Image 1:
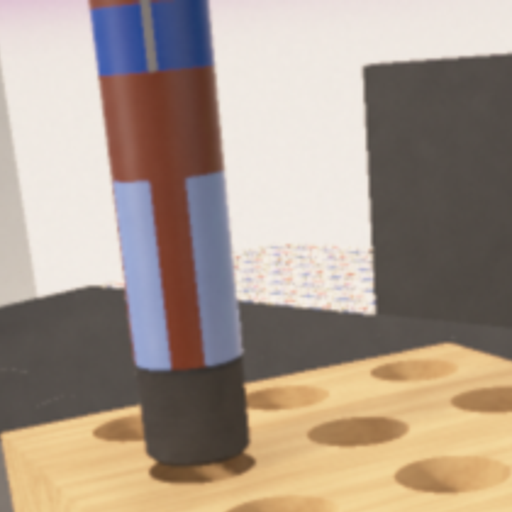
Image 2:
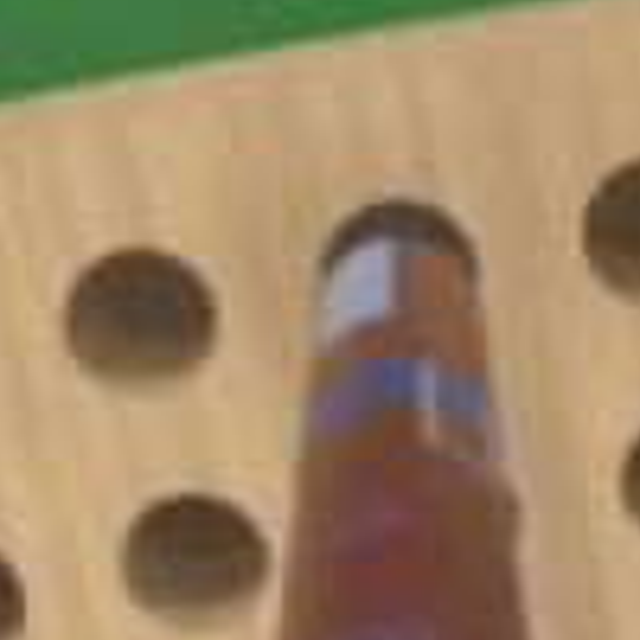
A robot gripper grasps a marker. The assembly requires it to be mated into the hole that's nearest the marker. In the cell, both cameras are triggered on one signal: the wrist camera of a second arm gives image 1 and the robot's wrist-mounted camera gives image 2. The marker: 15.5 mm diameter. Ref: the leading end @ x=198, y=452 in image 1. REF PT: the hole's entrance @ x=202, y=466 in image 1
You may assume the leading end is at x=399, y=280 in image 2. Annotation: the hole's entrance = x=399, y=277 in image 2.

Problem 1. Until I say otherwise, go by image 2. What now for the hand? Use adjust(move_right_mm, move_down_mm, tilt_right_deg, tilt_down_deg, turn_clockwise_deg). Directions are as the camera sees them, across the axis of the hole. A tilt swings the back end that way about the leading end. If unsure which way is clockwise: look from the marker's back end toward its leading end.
adjust(0.0, 0.2, 0, 0, 0)
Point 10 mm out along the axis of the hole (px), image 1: x=194, y=400
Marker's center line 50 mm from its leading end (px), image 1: x=158, y=88
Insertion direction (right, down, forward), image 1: [0.09, 0.92, 0.39]
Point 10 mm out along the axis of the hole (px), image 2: x=399, y=304
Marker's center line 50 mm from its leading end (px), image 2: x=401, y=448
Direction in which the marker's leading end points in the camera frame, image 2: [0.00, -0.36, 0.93]
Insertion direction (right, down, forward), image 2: [0.01, -0.36, 0.93]
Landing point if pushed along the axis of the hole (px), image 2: x=399, y=275
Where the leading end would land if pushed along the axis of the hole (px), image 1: x=200, y=466
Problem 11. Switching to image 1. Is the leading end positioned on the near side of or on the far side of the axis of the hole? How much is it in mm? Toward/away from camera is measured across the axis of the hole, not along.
0 mm
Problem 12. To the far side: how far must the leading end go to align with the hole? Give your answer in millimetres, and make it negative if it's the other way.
0
